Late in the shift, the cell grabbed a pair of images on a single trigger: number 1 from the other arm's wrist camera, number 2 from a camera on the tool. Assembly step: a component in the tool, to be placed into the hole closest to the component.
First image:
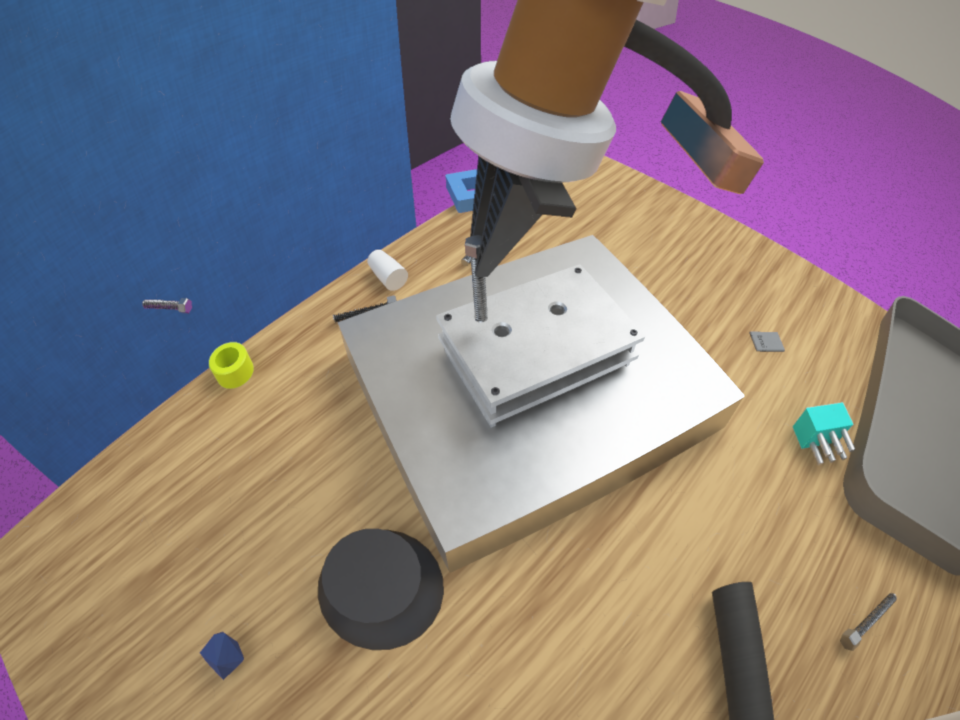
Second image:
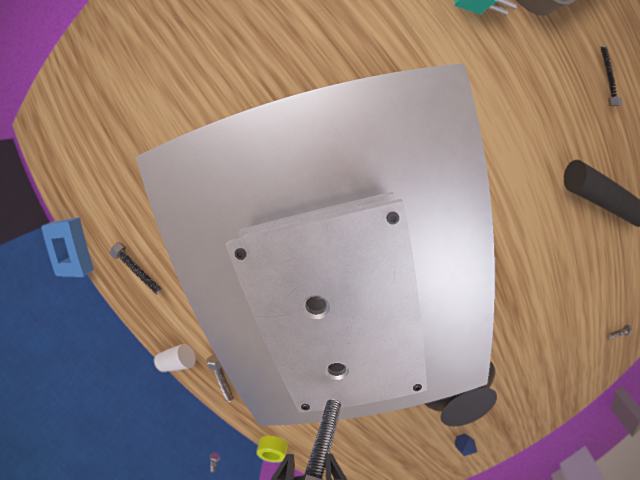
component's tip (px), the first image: (481, 319)
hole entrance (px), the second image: (336, 371)
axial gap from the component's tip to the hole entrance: 11 mm
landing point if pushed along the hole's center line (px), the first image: (481, 331)
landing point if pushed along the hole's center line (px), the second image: (334, 387)
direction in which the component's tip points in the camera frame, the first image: [0.05, 0.75, 0.66]

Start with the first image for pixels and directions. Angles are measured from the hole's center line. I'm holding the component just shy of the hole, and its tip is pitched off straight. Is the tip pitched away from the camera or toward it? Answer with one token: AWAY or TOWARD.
TOWARD

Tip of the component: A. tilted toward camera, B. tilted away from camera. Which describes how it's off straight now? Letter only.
A

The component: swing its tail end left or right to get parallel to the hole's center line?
right

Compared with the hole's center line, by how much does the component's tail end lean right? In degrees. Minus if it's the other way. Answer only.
-3
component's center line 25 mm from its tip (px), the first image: (479, 283)
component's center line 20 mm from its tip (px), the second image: (325, 434)
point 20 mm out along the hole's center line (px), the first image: (502, 306)
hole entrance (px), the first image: (501, 329)

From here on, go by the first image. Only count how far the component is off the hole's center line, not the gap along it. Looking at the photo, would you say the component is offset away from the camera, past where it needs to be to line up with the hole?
No

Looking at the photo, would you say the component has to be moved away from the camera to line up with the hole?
Yes

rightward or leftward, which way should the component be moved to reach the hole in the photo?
rightward

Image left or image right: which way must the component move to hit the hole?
Image right
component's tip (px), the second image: (334, 403)
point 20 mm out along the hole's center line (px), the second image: (336, 400)

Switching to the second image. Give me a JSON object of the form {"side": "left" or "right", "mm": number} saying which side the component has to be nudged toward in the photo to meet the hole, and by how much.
{"side": "right", "mm": 1}

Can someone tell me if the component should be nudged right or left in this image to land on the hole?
It should be nudged right.
